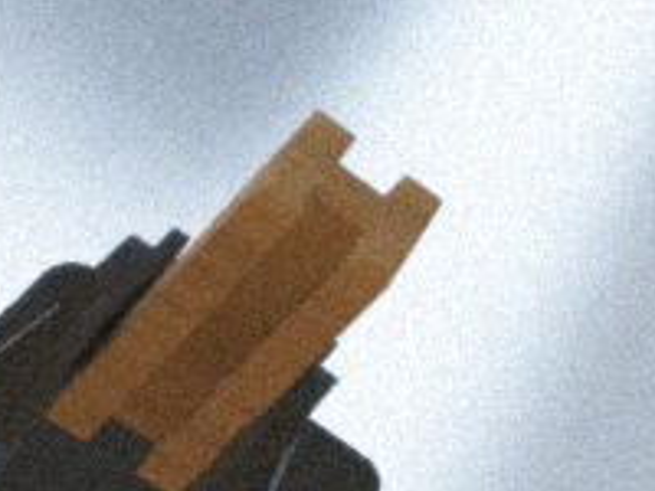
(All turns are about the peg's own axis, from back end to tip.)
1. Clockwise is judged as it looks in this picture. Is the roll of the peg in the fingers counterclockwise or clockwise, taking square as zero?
counterclockwise

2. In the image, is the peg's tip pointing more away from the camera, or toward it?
toward

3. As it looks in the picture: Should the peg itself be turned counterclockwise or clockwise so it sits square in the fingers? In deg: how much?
6 degrees clockwise

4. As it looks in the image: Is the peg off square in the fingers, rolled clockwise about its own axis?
no
